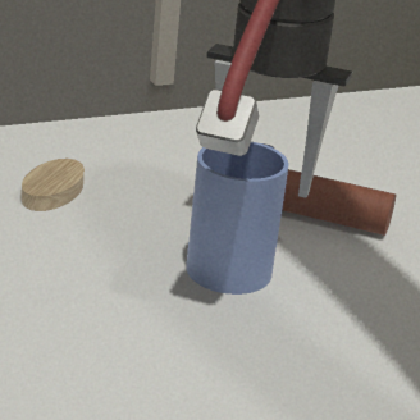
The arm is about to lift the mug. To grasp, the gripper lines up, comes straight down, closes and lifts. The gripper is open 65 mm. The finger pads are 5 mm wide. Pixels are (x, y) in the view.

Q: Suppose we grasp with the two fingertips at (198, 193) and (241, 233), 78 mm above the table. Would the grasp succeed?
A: No
